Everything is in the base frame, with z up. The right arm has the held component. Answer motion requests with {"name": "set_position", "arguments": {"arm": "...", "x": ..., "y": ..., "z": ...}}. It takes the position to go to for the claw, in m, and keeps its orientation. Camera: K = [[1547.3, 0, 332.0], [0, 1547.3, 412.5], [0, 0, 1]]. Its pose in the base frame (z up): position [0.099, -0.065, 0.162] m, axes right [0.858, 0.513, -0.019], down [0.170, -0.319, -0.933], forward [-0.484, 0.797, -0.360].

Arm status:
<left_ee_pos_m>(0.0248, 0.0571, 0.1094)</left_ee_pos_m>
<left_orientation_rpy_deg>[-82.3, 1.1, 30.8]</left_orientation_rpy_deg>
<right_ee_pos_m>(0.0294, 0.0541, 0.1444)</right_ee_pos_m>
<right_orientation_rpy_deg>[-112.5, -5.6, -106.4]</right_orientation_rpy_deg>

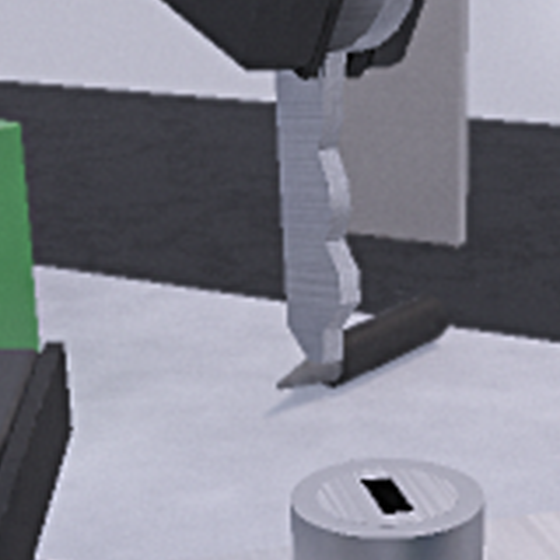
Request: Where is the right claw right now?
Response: (0.0294, 0.0541, 0.1444)
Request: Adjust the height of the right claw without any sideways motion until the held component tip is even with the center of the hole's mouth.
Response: {"name": "set_position", "arguments": {"arm": "right", "x": 0.0294, "y": 0.0541, "z": 0.1303}}
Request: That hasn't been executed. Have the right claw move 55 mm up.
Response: {"name": "set_position", "arguments": {"arm": "right", "x": 0.0294, "y": 0.0541, "z": 0.1994}}
